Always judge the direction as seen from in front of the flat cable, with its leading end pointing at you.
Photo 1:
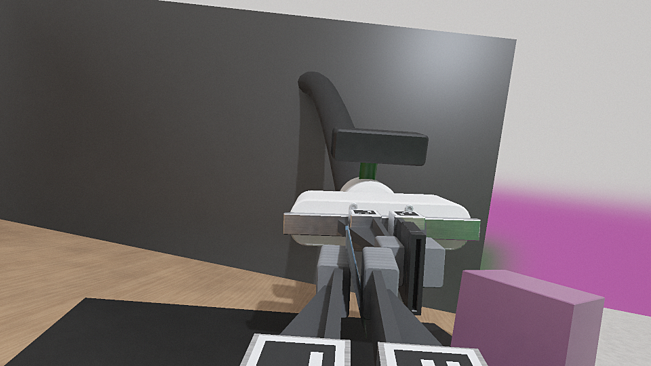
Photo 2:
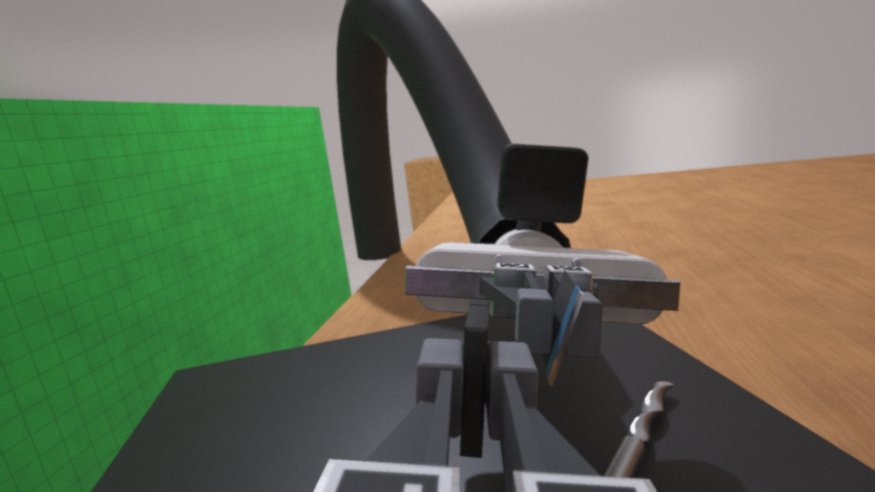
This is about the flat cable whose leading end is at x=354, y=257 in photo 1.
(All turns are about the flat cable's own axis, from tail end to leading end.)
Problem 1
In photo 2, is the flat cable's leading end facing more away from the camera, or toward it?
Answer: toward
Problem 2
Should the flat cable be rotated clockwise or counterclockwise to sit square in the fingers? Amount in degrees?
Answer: counterclockwise, 14 deg
